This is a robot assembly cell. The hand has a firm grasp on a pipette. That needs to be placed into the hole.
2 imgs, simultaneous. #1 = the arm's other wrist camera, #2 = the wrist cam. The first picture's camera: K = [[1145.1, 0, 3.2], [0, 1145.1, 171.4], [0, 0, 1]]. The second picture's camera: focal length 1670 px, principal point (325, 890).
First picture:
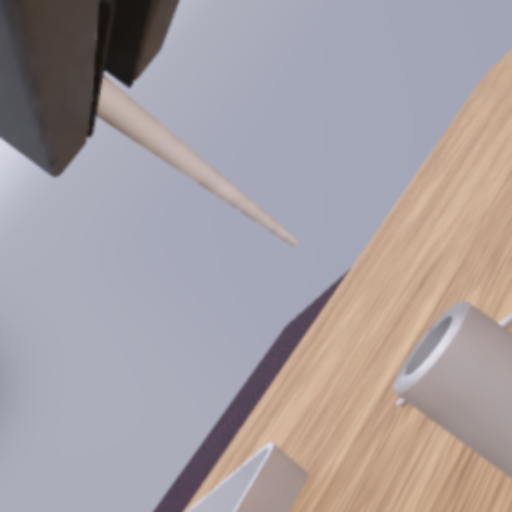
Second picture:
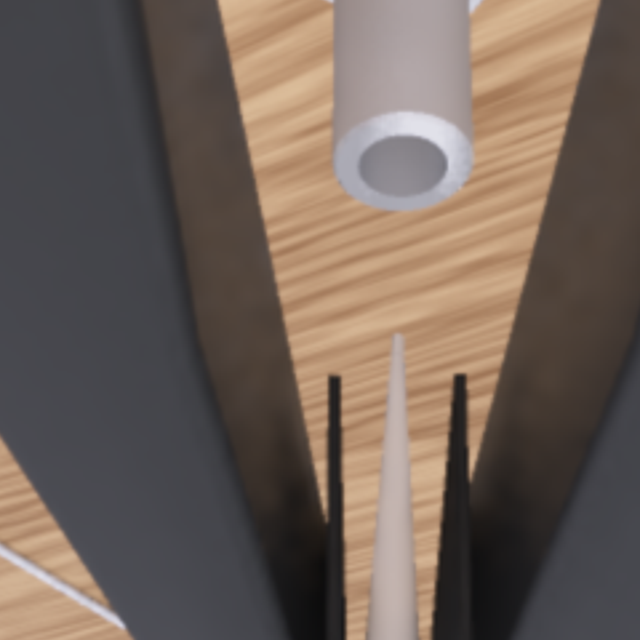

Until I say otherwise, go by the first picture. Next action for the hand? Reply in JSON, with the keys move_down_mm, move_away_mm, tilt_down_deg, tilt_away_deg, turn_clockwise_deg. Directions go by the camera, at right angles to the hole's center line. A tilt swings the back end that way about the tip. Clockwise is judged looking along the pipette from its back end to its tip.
{"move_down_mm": 0.7, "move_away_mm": -0.1, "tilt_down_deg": 1, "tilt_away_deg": -1, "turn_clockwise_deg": 0}
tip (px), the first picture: (296, 243)
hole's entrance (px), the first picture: (428, 345)
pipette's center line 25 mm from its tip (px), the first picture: (138, 124)
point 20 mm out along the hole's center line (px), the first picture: (292, 247)
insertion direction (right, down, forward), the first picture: [0.79, 0.59, -0.19]
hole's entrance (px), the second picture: (403, 166)
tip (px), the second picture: (397, 336)
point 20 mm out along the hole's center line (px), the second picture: (404, 339)
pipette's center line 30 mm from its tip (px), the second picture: (392, 619)
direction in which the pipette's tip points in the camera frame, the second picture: [0.03, -0.96, 0.27]
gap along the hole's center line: 19.8 mm
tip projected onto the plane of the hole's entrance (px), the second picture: (396, 166)
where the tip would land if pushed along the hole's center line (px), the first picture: (431, 341)
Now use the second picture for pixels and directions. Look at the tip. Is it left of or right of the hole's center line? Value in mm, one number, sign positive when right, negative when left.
-0.7
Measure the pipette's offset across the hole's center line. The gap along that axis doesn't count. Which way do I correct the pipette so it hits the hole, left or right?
right
